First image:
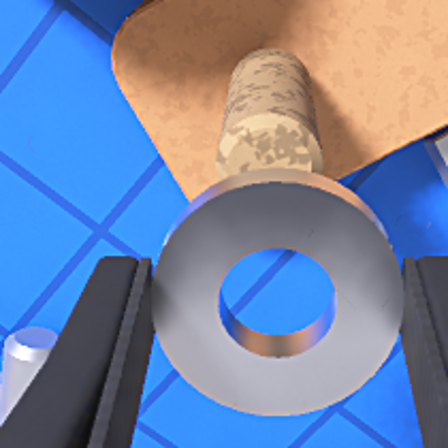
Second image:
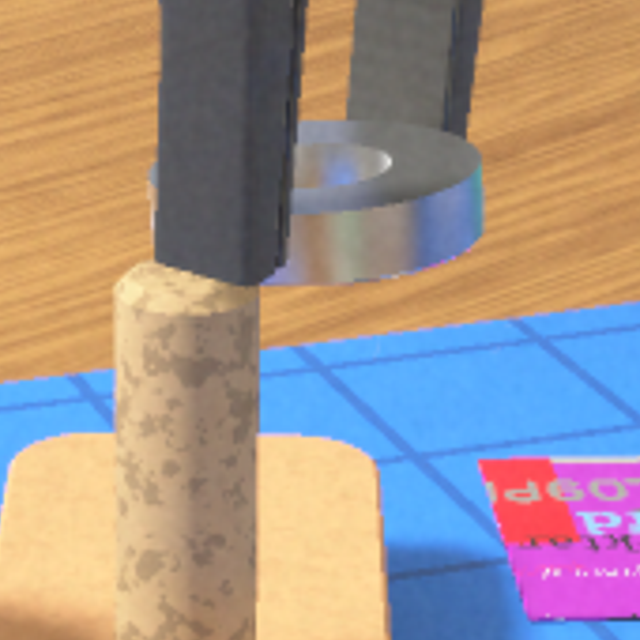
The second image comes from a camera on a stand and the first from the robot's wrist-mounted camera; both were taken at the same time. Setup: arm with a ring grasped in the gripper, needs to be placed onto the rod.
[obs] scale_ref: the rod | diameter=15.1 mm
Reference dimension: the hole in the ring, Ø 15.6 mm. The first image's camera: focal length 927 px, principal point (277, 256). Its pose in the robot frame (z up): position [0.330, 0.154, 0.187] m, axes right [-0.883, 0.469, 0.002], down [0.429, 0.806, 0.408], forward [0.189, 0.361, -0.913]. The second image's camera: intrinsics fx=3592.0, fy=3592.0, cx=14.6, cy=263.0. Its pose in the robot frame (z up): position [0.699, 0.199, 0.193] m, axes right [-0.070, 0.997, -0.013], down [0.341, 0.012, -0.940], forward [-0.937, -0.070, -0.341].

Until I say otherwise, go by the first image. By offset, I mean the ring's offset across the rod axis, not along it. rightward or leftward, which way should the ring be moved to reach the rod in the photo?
leftward

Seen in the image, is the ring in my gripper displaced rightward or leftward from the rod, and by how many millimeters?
Rightward, 1 mm

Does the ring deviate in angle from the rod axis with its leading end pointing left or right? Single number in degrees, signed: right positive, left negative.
0

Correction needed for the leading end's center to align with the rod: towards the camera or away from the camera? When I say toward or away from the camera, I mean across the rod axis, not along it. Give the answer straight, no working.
Towards

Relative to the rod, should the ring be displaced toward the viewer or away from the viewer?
Toward the viewer

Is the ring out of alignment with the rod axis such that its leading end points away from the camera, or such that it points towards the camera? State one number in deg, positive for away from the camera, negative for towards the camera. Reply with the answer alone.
4
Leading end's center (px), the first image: (277, 283)
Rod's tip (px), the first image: (269, 169)
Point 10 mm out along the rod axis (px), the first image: (268, 194)
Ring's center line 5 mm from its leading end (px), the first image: (277, 297)
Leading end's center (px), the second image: (318, 235)
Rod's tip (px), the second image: (187, 274)
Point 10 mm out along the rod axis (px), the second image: (187, 182)
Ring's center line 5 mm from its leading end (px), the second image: (315, 188)
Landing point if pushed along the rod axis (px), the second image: (317, 295)
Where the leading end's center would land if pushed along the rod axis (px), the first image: (277, 264)
